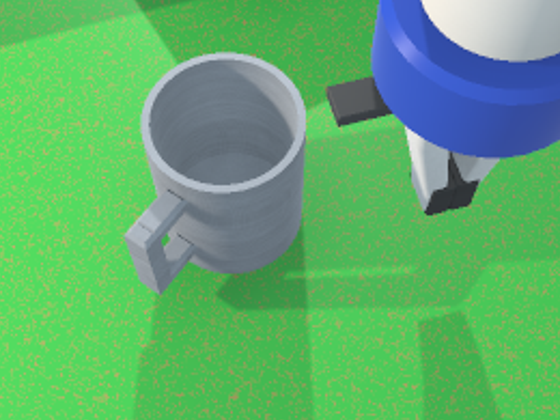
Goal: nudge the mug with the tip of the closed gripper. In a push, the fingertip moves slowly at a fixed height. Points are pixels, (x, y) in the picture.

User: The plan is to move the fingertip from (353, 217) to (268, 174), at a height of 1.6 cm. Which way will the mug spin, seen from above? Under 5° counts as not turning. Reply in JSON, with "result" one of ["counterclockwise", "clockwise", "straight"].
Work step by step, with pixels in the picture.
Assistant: In the picture, it goes mostly left.
The center of mass is at (221, 184). Projected to the push's height, it's at (223, 205).
The push's line passes above the center of mass.
Pushing left, above the center of mass, turns it counterclockwise.
Answer: {"result": "counterclockwise"}
